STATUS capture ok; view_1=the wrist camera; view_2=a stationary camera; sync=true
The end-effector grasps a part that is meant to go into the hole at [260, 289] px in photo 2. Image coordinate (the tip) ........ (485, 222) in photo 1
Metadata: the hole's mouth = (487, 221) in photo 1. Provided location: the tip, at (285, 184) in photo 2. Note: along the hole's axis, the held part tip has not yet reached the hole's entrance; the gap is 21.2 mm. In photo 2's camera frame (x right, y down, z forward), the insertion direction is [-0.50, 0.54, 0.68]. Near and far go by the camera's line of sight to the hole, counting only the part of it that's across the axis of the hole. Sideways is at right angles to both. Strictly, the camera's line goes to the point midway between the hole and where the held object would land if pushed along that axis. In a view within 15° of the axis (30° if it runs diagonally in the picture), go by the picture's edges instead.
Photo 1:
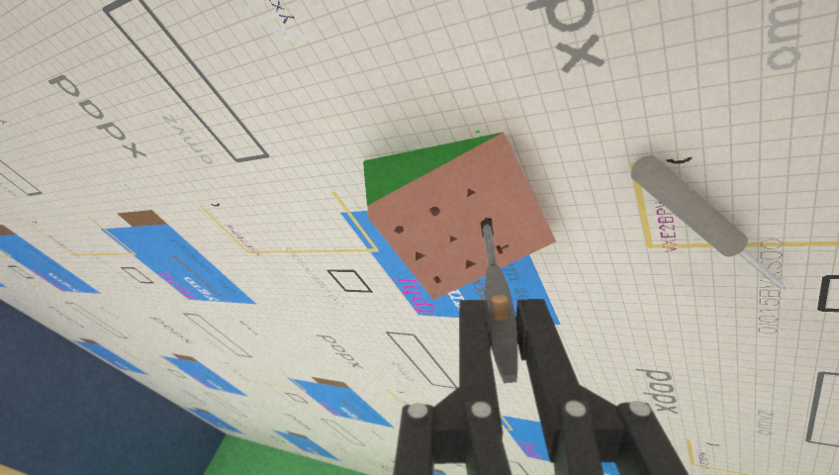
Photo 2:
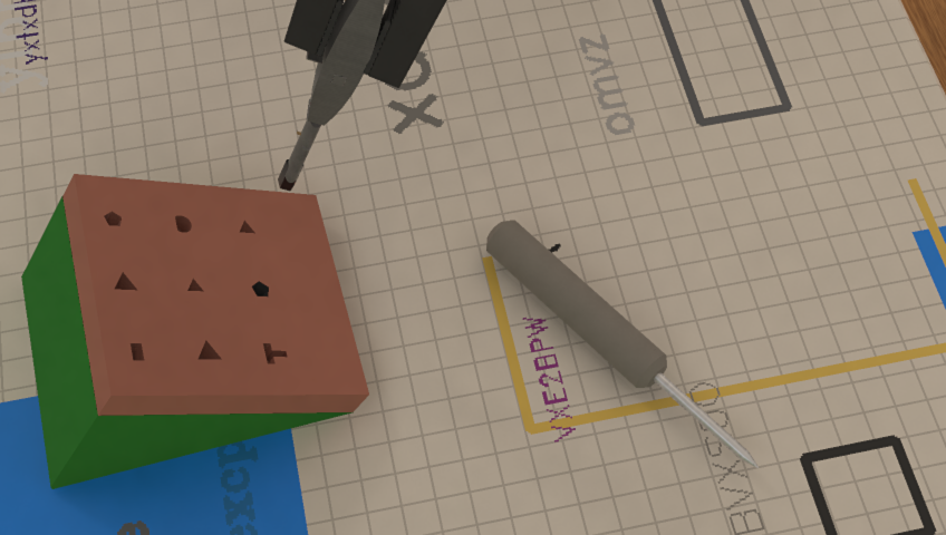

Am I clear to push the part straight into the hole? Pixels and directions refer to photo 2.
Not yet. Tilt the part's back end 6° to the right and 4° further from the camera, pivoting on its tip. Roll it 19° anticlockwise, as seen from its back end. Shift the part 10.0 mm to the right and 14.3 mm nearer to the camera. Then guide it straight in.
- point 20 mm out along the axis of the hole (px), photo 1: (498, 250)
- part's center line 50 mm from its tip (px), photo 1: (501, 322)
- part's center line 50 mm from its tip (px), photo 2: (348, 47)
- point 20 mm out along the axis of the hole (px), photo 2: (293, 245)
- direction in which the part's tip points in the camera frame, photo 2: [-0.37, 0.55, 0.74]
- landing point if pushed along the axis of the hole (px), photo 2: (252, 232)
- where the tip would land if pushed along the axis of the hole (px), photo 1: (474, 192)
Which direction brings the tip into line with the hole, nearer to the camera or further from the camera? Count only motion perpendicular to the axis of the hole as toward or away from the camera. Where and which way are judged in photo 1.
further
